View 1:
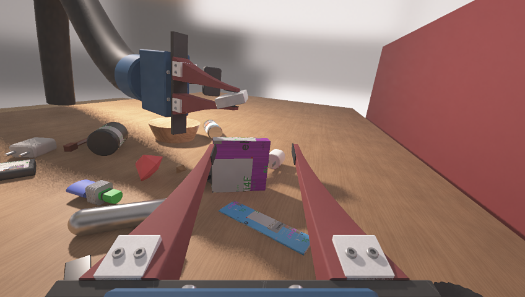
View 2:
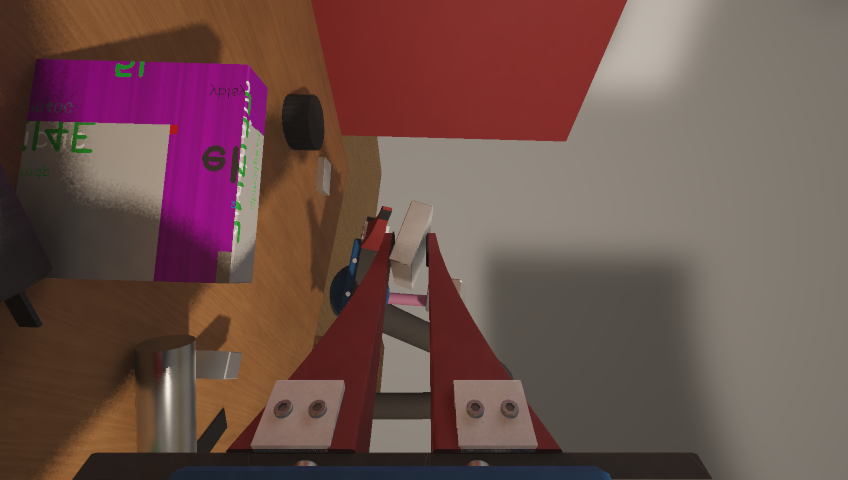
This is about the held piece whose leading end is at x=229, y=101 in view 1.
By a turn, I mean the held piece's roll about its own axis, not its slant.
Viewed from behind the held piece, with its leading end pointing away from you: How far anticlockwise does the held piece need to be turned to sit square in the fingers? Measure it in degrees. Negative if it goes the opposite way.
19

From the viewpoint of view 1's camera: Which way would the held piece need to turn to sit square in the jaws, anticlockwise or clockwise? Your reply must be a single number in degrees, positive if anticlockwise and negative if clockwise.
-19
